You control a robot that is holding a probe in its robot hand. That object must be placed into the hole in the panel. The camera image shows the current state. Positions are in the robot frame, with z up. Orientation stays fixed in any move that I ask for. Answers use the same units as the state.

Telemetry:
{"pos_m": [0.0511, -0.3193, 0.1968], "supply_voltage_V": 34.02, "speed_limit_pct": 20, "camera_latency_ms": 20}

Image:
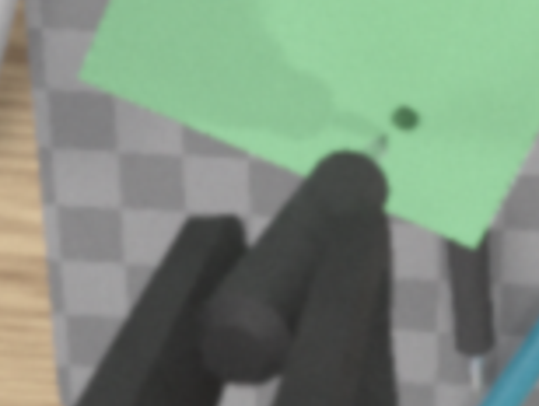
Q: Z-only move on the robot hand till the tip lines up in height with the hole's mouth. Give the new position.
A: [0.0511, -0.3193, 0.1966]

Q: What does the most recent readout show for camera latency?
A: 20 ms

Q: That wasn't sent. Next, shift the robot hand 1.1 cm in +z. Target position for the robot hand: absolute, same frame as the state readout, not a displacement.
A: [0.0511, -0.3193, 0.2078]
